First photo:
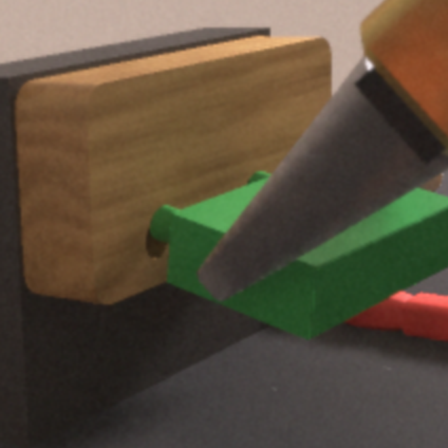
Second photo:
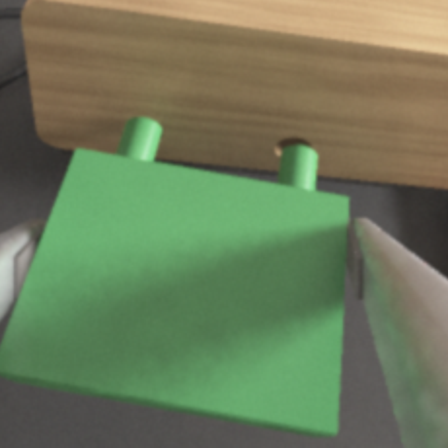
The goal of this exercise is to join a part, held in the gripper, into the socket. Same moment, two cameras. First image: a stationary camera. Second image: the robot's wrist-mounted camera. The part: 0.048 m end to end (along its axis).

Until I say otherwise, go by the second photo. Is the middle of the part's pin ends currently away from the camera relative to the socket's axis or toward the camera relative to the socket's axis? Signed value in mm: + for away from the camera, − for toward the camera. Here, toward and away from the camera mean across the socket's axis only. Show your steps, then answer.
The second photo: leading end at [222, 137], socket at [219, 140]
The first photo: leading end at [208, 203], socket at [198, 224]
Let g be the gap along the axis, d the offset away from the second photo's camera, and s the offset to the right in the second photo
s ≈ 0.5 mm
In the second photo it looks -0.5 mm out along the axis: 0.83 g + 0.55 d = -0.5
In the first photo it looks -5.2 mm across the axis (down is positive): 0.94 d - 0.34 s = -5.2
Solving: g = 2.9 mm, d = -5.4 mm
So: -5.4
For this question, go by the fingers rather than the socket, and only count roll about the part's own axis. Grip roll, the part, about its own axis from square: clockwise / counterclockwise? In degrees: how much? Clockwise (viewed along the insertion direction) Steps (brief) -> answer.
Across its leading end, its midline runs from [127, 120] to [316, 154]
Square in the fingers, that would run from [129, 125] to [317, 150]
So it's rolled about 6° clockwise
So: clockwise, 6 degrees
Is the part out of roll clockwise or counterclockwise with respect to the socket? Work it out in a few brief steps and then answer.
Across its leading end, its midline runs from [127, 120] to [316, 154]
Matched to the socket, that would run from [127, 117] to [315, 157]
So it's rolled about 4° counterclockwise
So: counterclockwise
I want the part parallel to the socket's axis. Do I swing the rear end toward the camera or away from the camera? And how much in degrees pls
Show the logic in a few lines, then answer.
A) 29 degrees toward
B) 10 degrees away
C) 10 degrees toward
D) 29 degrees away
If it were straight, the part would be seen about 56° from end-on
It's seen about 66° from end-on
Its rear end leans 66 - 56 = 10° away from the camera, so its leading end points toward the camera
So: C
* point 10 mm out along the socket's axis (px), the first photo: [235, 228]
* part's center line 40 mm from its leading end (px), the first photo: [356, 255]
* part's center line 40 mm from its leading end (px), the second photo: [176, 351]
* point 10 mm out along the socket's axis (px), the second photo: [216, 180]
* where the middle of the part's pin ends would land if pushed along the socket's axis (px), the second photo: [222, 126]
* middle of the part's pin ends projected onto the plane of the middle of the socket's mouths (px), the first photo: [197, 202]
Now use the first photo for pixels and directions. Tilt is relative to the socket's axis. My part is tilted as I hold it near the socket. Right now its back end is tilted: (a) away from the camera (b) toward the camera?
b
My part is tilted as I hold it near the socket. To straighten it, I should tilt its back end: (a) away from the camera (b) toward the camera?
a
